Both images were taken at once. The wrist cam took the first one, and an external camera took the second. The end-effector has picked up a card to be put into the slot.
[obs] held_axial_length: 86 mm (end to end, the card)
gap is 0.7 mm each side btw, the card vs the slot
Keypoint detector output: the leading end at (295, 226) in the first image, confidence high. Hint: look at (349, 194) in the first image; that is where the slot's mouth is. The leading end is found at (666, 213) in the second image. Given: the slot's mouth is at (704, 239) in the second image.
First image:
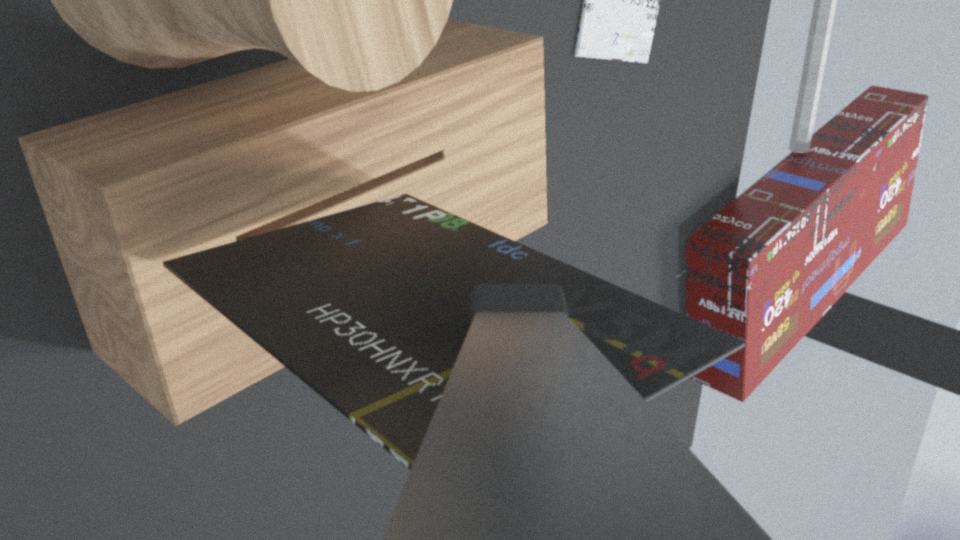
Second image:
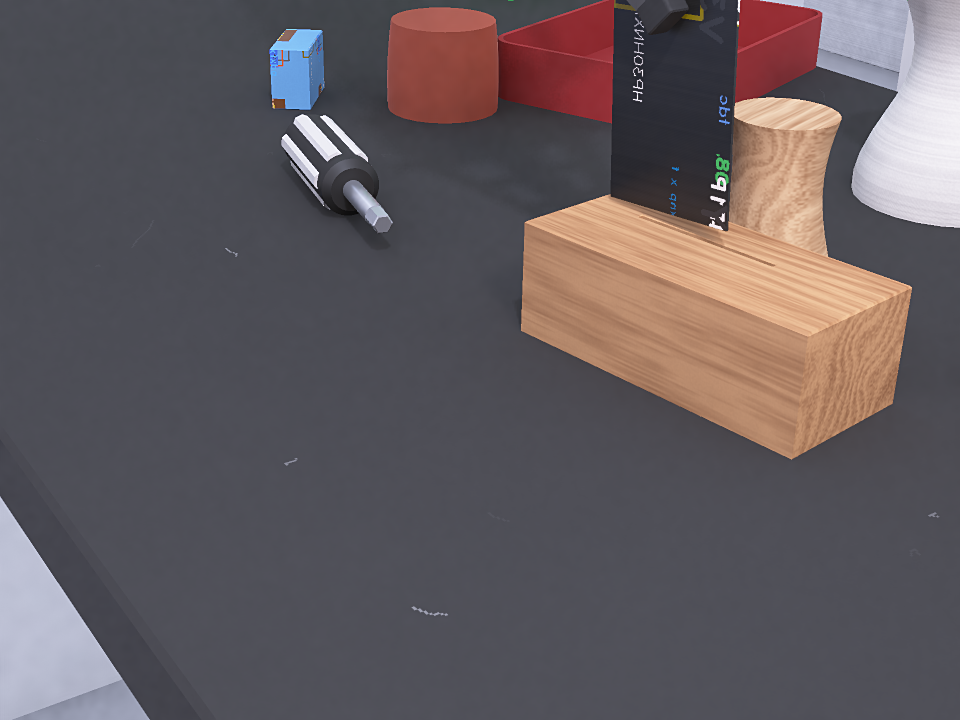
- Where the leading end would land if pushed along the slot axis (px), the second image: (665, 224)
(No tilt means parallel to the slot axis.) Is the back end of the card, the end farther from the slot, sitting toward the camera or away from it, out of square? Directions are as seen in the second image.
Away from it
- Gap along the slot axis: 4.0 mm
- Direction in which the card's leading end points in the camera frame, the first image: [-0.64, -0.32, 0.70]
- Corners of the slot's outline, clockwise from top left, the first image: (236, 236), (442, 150), (443, 159), (239, 246)
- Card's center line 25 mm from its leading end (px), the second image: (669, 138)
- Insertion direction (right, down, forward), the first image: [-0.71, -0.31, 0.63]
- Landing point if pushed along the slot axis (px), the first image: (284, 220)
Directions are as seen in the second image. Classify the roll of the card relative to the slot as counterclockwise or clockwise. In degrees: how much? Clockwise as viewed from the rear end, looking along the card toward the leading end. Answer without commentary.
Clockwise, 5°
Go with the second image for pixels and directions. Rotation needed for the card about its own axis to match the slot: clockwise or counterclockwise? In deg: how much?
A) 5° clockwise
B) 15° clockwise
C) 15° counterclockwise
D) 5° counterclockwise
D
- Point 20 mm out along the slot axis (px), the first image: (410, 220)
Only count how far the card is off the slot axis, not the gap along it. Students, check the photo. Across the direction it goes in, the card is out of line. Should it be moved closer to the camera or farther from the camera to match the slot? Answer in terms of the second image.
Closer
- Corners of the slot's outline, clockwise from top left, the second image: (638, 216), (642, 215), (776, 264), (771, 266)
